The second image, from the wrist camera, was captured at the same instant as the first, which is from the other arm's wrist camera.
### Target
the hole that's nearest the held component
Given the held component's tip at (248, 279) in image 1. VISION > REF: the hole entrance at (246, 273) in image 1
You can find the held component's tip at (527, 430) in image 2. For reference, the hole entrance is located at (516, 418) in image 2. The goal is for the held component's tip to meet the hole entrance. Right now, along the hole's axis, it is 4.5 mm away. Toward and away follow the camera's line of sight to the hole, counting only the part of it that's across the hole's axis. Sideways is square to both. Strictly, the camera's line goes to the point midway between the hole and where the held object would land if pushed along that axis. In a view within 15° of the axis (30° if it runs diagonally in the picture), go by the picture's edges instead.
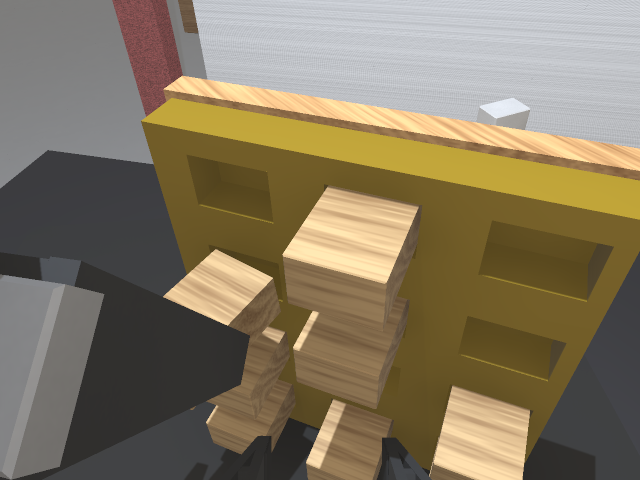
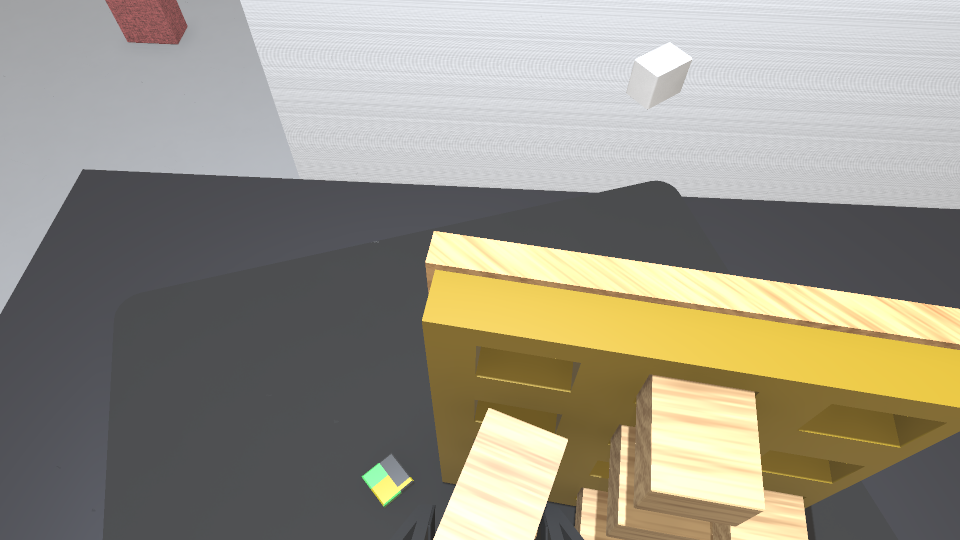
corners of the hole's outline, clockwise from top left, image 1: (208, 244), (278, 263), (283, 301), (217, 282)
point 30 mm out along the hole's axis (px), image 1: (200, 337)
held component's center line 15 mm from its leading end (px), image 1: (219, 309)
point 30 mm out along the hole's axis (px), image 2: (502, 514)
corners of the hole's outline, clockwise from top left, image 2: (474, 399), (562, 414), (554, 435), (474, 421)
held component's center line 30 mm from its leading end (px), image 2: (491, 525)
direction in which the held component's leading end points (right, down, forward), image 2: [0.39, -0.80, 0.46]
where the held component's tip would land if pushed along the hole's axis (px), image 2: (528, 417)
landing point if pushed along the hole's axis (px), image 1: (255, 271)
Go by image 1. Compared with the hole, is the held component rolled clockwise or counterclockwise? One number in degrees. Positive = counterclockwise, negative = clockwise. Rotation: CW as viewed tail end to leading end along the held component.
1.8
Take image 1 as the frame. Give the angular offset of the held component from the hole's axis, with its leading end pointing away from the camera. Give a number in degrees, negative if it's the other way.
-10.1
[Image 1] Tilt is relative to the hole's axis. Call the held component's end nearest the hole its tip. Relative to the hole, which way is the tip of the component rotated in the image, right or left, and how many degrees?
Right, 9.1 degrees
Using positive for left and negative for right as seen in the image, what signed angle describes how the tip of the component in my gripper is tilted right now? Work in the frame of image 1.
-9.1°
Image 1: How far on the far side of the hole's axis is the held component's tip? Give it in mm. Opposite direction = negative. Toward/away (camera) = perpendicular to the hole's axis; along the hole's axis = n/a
-4
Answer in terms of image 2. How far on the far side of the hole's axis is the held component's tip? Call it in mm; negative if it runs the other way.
-2
